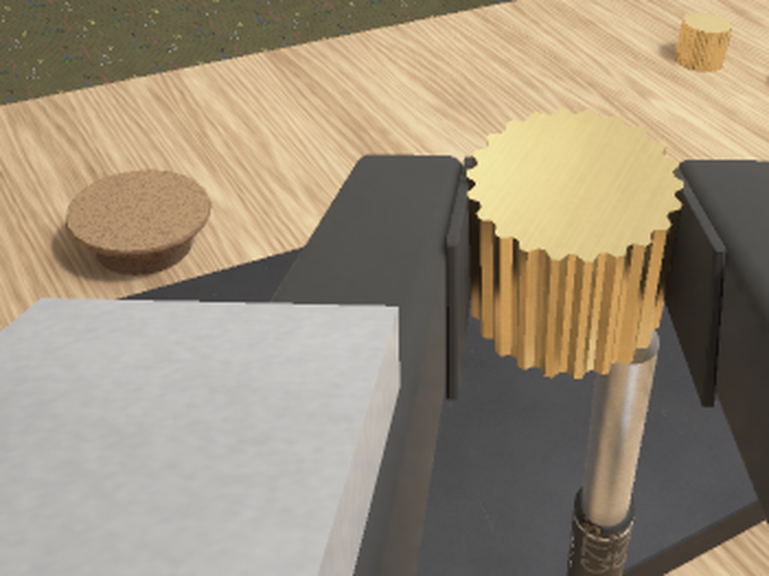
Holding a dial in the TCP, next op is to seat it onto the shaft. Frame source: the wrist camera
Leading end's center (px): (565, 298)
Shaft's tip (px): (629, 339)
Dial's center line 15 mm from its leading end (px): (571, 218)
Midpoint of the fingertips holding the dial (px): (566, 219)
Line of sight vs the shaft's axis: 37°
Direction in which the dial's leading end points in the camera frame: [0.02, 0.72, 0.70]
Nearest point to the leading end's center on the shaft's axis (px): (635, 305)
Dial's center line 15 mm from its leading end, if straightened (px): (571, 218)
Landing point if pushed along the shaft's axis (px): (563, 332)
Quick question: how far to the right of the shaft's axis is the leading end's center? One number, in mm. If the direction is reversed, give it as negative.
-8.8
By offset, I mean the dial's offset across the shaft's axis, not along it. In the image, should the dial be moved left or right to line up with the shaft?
Right
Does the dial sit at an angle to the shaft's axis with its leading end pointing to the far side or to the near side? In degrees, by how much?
0°
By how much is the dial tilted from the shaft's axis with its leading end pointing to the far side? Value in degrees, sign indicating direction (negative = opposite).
0
